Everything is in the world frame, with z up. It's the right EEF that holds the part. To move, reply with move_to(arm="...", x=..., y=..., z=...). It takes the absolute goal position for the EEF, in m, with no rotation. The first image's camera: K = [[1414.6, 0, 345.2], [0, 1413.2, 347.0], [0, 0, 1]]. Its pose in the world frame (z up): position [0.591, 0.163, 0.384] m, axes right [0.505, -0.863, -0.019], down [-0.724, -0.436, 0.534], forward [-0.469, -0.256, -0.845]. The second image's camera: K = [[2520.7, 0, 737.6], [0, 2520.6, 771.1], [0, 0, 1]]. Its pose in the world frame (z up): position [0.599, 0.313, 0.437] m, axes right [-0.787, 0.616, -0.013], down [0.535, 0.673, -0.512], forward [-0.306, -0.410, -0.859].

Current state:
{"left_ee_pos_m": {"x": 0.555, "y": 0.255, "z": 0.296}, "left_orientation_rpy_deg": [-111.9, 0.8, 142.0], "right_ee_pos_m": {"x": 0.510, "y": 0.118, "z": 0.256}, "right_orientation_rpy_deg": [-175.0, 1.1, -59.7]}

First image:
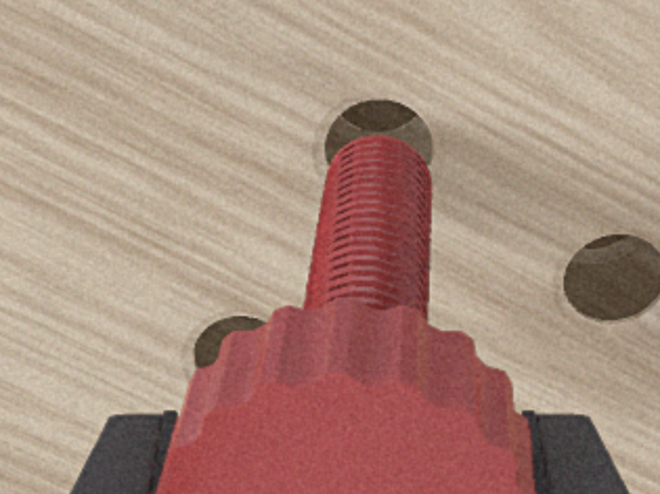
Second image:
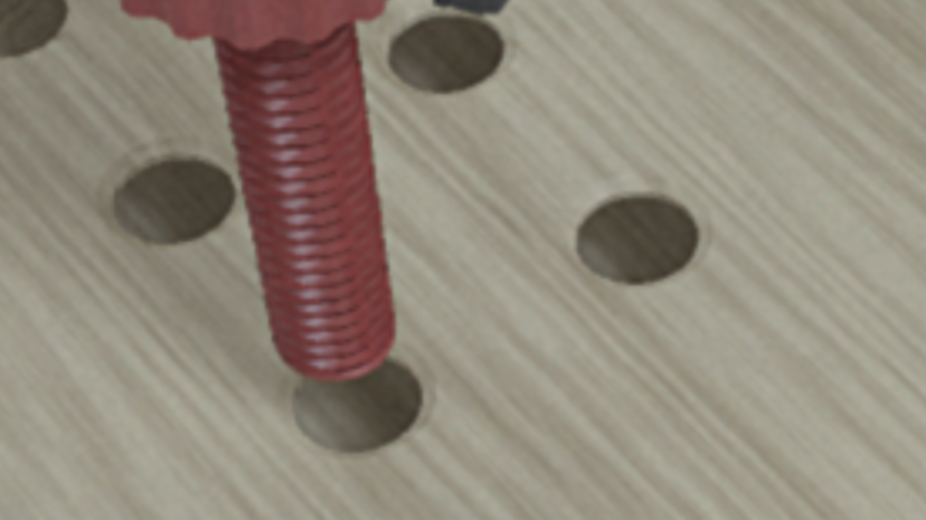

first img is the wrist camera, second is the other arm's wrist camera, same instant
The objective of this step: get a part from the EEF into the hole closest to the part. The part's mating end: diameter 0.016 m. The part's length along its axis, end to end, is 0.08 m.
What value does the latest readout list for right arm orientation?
[-175.0, 1.1, -59.7]
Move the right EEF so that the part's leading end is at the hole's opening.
move_to(arm="right", x=0.509, y=0.117, z=0.242)
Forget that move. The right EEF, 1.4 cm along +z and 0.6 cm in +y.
move_to(arm="right", x=0.510, y=0.124, z=0.270)
